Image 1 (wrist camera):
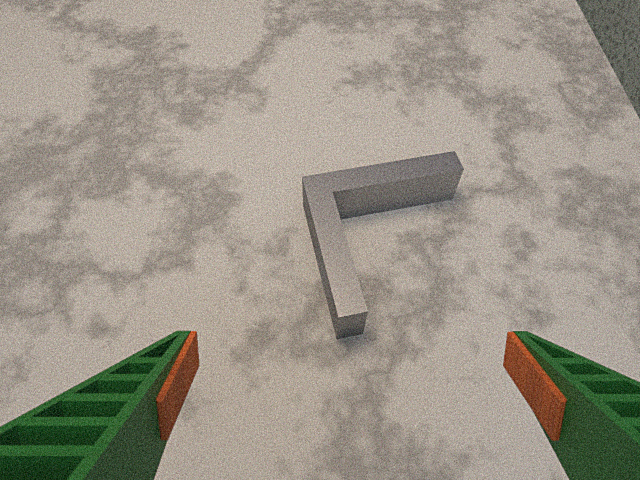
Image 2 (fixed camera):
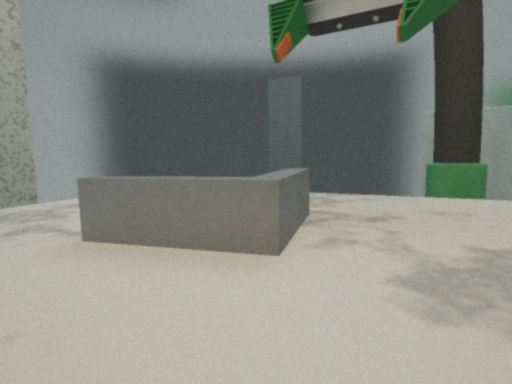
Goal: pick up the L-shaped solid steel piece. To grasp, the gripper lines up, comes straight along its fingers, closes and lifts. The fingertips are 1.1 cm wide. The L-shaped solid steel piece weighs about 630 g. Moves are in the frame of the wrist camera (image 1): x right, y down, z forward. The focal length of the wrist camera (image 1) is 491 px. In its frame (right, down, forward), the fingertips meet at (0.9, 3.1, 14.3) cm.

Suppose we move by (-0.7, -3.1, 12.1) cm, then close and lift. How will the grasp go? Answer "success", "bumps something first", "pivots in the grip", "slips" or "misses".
slips

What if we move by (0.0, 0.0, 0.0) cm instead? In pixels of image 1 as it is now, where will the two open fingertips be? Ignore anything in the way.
(197, 348) and (503, 348)

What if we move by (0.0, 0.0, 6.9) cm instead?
(238, 312) and (444, 313)
